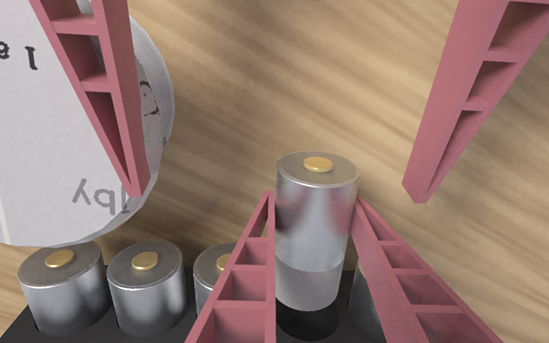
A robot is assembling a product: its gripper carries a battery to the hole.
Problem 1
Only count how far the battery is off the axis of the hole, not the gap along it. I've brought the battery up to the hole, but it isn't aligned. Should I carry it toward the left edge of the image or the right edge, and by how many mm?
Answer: The right edge, 2.2 mm

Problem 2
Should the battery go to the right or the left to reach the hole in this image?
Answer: The right
